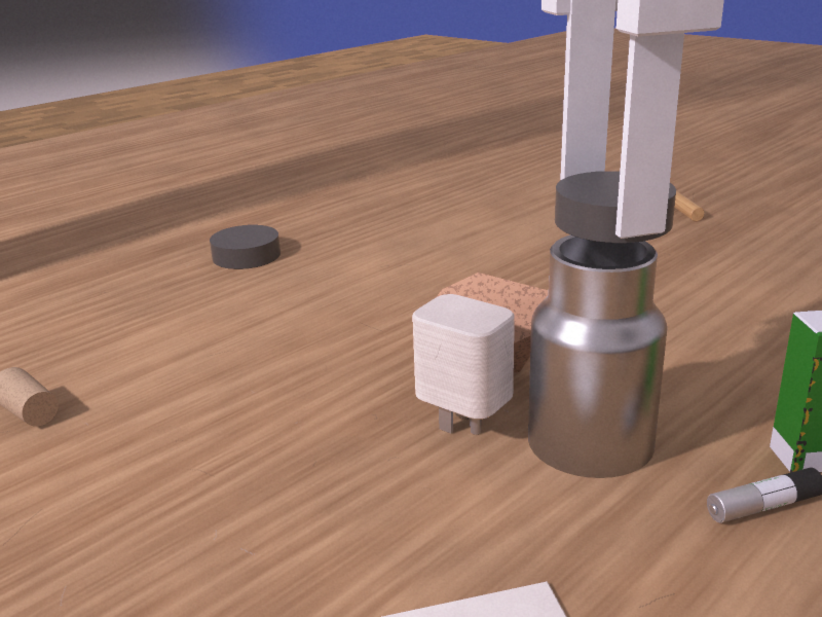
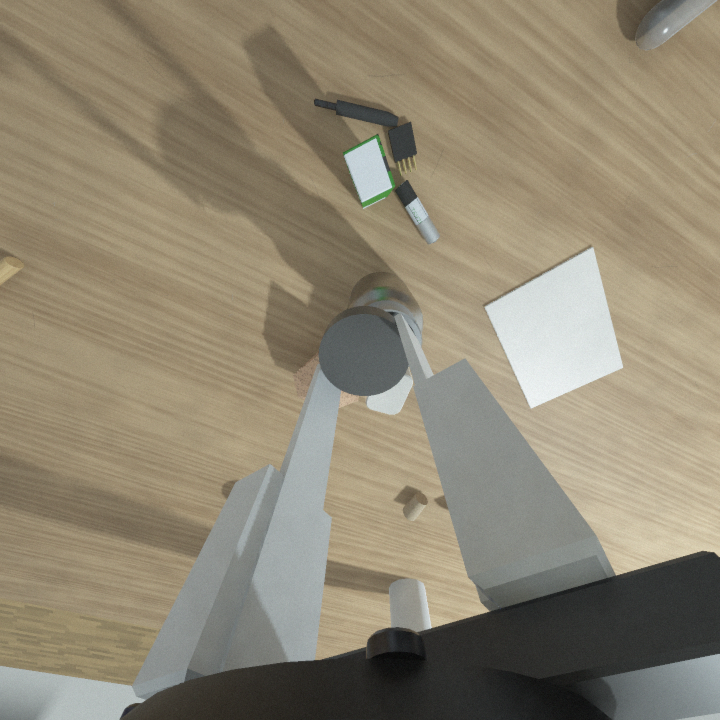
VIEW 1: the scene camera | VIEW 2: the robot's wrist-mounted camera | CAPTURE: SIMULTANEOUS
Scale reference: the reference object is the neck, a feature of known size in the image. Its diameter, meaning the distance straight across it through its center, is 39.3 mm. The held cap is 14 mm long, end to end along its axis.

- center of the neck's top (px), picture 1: (603, 249)
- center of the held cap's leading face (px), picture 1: (612, 222)
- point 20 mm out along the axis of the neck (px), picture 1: (606, 198)
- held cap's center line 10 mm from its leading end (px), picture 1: (614, 197)
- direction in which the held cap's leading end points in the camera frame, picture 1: [0.04, 0.90, 0.43]
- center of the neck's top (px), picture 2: (387, 344)
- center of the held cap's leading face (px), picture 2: (364, 346)
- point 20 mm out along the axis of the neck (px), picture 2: (389, 361)
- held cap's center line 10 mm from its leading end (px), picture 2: (364, 354)
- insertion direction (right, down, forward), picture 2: [0.00, -0.43, 0.90]
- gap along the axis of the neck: 6.5 mm
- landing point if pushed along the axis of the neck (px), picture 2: (364, 341)
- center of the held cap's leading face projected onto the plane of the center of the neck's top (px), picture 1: (611, 238)

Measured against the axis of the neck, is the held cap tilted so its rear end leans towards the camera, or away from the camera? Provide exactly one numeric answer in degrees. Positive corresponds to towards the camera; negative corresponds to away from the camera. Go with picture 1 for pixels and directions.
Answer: 0

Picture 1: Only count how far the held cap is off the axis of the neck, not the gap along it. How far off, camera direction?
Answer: 12.2 mm too far from the camera.
